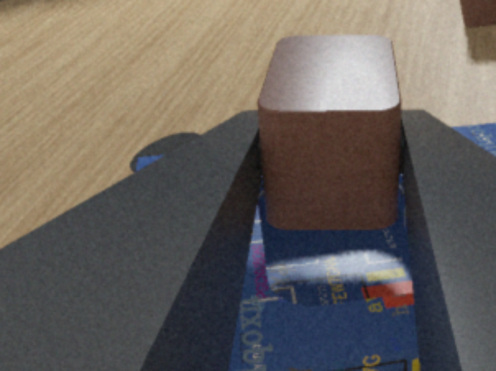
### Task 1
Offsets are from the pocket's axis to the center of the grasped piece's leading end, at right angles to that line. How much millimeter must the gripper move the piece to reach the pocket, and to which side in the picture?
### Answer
1.3 mm to the right
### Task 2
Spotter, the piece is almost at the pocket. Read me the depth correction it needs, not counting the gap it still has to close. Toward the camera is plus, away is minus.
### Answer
+6.8 mm
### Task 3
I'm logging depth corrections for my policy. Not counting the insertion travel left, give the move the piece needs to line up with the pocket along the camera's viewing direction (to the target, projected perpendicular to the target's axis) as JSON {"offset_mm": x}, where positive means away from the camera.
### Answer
{"offset_mm": -6.8}
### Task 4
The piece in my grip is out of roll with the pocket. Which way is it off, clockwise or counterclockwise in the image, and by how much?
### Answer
Clockwise, by 12°.
